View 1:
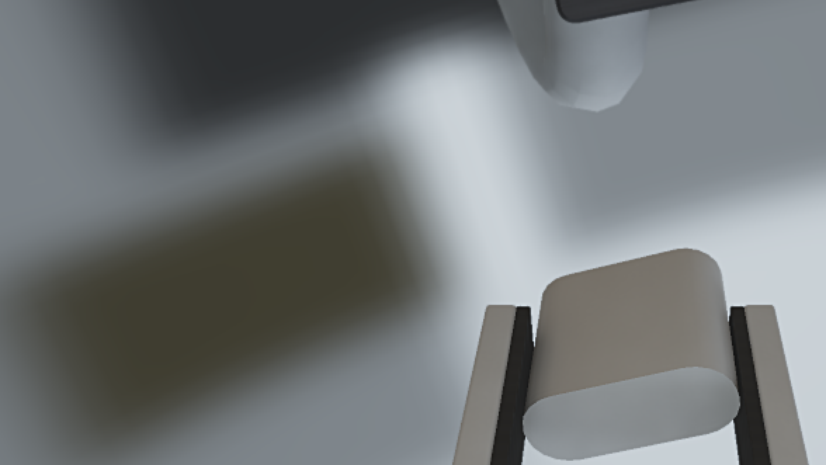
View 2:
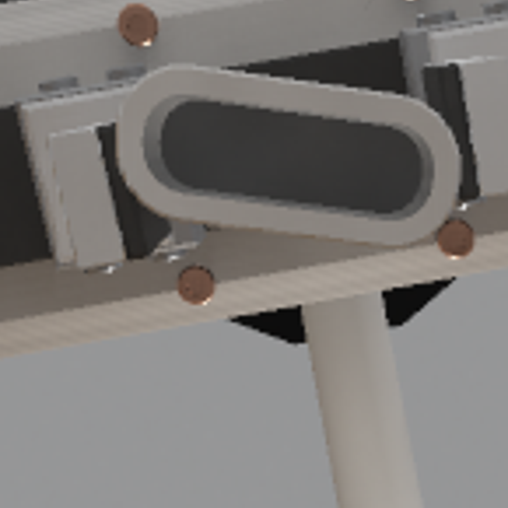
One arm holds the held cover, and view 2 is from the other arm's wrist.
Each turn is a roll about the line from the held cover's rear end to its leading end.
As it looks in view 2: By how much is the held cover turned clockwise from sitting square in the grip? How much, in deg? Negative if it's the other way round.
16.8
